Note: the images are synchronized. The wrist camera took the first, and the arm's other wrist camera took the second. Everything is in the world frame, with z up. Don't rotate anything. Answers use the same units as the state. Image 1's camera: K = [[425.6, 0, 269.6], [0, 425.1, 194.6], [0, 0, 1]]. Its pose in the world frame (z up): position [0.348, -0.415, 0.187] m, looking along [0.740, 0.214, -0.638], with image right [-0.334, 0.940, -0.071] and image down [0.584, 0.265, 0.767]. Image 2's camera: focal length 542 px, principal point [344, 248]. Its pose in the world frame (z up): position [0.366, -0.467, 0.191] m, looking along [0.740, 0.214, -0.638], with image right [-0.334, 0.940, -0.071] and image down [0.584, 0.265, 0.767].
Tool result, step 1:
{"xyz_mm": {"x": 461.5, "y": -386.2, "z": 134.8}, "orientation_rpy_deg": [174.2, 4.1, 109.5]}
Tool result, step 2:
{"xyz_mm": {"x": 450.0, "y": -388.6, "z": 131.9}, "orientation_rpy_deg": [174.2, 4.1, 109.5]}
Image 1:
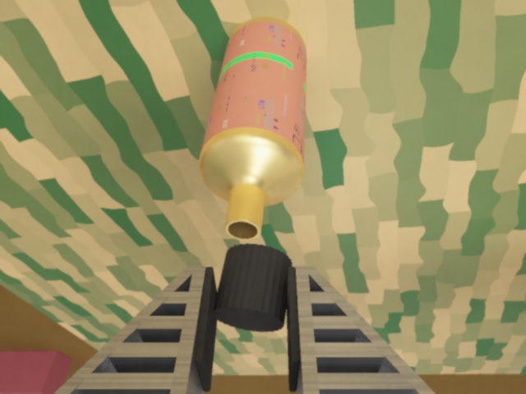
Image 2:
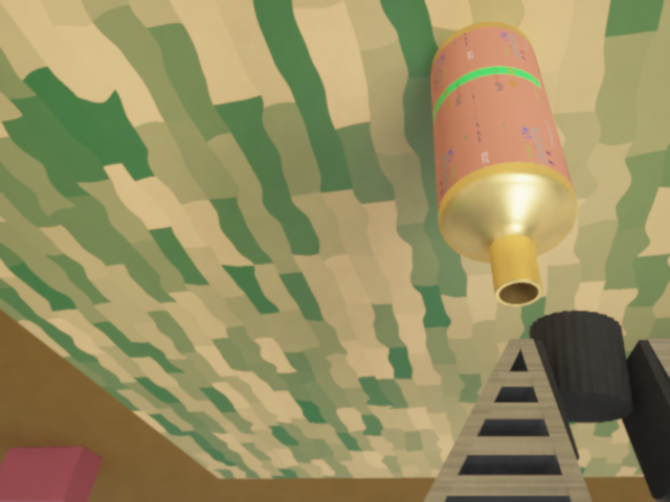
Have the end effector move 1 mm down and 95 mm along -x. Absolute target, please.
{"x": 355.0, "y": -388.6, "z": 130.9}

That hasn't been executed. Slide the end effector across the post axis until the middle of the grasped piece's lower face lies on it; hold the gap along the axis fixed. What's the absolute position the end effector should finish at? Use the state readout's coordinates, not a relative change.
{"x": 463.2, "y": -391.6, "z": 131.9}
